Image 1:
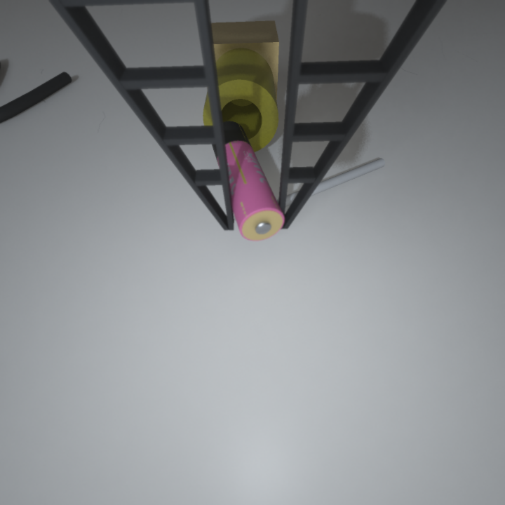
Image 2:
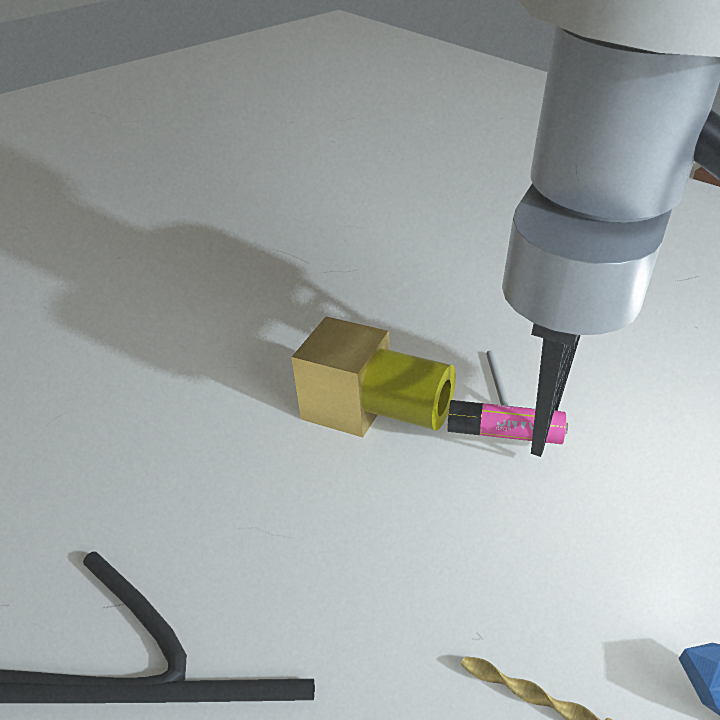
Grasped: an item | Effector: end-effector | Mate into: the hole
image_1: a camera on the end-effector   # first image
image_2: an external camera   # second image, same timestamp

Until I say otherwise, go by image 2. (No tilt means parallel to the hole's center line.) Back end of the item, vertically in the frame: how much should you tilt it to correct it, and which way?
8.8°, down
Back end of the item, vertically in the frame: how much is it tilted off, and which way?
8.8°, up
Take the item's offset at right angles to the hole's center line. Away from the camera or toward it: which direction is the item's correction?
Away from the camera.
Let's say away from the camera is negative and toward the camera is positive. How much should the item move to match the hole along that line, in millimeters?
-0.7 mm
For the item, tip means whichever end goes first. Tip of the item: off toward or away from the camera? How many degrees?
Toward, 11.9°
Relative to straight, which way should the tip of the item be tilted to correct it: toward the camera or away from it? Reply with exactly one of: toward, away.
away
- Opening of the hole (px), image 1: x=240, y=121
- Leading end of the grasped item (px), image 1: x=227, y=137
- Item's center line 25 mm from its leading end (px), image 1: x=242, y=175
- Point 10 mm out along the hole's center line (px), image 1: x=240, y=134
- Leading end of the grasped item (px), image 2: x=448, y=415
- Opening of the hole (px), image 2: x=444, y=397
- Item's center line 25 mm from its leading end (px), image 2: x=505, y=421
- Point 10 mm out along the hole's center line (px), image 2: x=465, y=403
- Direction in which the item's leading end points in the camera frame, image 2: [-0.98, -0.10, 0.17]
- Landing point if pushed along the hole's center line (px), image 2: x=439, y=413
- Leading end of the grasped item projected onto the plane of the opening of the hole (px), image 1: x=228, y=132
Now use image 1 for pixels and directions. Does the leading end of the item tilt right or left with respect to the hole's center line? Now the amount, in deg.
14.7° left
